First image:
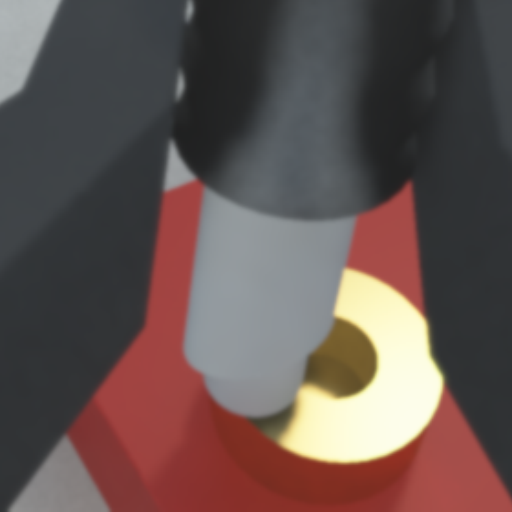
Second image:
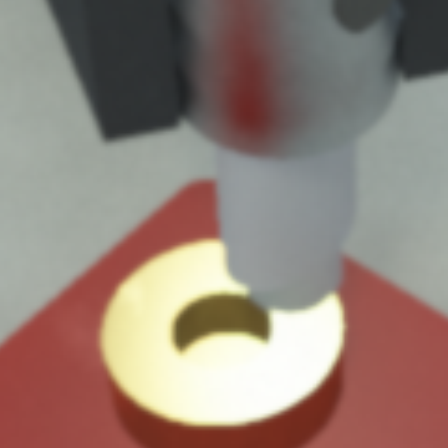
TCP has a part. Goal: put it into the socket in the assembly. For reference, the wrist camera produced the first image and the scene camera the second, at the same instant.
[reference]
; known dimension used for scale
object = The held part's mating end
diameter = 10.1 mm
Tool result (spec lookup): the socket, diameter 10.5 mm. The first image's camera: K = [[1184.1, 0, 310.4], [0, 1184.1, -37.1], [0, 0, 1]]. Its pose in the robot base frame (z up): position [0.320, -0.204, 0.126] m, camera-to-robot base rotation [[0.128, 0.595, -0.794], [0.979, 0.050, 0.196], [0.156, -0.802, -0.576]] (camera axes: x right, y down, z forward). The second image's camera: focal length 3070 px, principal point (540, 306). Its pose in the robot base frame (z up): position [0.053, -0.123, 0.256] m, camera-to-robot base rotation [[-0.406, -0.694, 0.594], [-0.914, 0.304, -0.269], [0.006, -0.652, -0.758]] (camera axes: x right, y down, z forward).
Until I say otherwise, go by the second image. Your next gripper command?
Swing the part's top 4 degrees away from the camera, pivoting on its tip. Shift the part 7.5 mm left and 5.3 mm toward the camera. Then push it straight in.
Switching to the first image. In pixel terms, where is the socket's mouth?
(330, 355)
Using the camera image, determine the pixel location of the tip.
(252, 376)
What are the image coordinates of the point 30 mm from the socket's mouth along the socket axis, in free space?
(385, 152)
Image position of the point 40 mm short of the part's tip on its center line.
(308, 57)
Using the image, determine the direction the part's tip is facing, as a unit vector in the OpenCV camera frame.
[-0.14, 0.85, 0.51]
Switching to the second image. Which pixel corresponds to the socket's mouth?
(221, 329)
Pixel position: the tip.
(291, 276)
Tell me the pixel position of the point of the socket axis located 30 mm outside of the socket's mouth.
(198, 120)
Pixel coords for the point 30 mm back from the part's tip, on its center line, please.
(283, 82)
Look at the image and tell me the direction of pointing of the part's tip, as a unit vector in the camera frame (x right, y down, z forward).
[-0.04, 0.60, 0.80]
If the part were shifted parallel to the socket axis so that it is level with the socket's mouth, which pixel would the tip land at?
(292, 283)
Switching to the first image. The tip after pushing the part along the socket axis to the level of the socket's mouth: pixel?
(251, 382)
